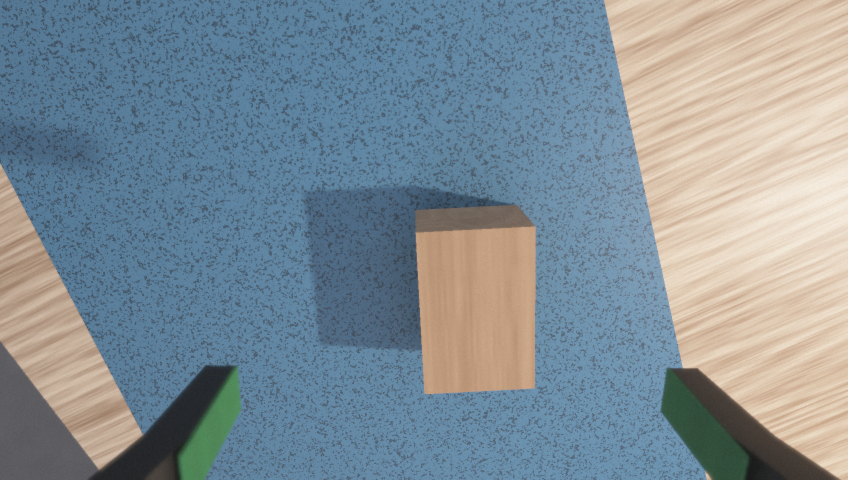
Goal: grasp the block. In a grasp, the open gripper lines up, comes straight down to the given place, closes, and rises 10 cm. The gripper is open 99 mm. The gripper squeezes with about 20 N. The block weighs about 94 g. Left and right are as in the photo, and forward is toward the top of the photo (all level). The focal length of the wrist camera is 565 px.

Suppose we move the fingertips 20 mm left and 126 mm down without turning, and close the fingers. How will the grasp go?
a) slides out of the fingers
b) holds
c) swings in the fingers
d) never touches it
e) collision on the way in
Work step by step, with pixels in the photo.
Open fingertips: (277, 240) and (498, 242)
Their height above the table: 24 mm
Way in: a finger hits the block at (507, 241).
Answer: e

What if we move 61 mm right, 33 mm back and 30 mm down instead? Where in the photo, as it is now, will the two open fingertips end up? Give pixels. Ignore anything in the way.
(483, 431) and (808, 432)

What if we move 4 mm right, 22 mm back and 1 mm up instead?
(263, 468) and (670, 469)

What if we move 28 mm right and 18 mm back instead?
(362, 454) and (767, 455)

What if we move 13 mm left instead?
(184, 388) and (609, 390)

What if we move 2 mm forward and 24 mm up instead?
(201, 445) and (716, 446)

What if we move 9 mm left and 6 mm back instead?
(201, 410) and (621, 412)

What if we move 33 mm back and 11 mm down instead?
(263, 474) and (631, 475)
